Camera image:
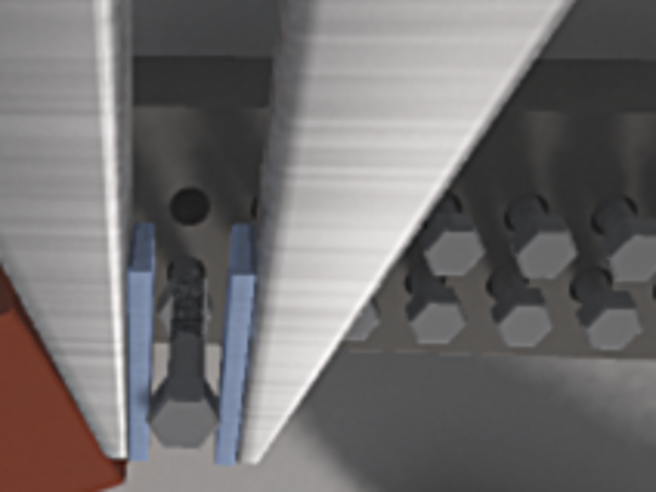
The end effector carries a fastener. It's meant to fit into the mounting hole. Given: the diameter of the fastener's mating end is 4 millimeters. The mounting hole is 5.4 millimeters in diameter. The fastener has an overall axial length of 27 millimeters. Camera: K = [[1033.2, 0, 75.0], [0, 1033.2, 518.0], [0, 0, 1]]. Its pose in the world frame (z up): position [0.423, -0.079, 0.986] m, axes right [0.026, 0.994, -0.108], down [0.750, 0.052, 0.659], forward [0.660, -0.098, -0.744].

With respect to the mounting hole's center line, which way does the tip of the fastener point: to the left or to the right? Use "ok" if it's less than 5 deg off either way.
ok
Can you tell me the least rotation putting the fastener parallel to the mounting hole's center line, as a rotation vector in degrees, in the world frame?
[0, 0, 0]
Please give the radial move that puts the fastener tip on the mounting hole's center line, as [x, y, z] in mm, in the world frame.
[-0.2, -0.7, 0.0]
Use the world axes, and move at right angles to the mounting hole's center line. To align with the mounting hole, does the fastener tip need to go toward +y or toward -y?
-y
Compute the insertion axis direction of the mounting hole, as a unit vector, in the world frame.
[0.00, 0.00, -1.00]
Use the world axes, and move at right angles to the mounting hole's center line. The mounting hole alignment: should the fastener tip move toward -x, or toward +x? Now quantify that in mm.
0.2 mm -x
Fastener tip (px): (190, 285)
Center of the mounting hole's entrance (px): (189, 206)
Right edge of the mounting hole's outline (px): (210, 207)
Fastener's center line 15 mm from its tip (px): (186, 355)
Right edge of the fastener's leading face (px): (208, 286)
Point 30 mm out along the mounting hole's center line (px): (182, 327)
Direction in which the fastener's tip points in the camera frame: [0.11, -0.66, 0.74]
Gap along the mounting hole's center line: 20.4 mm
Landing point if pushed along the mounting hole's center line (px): (194, 208)
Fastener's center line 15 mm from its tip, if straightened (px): (187, 355)
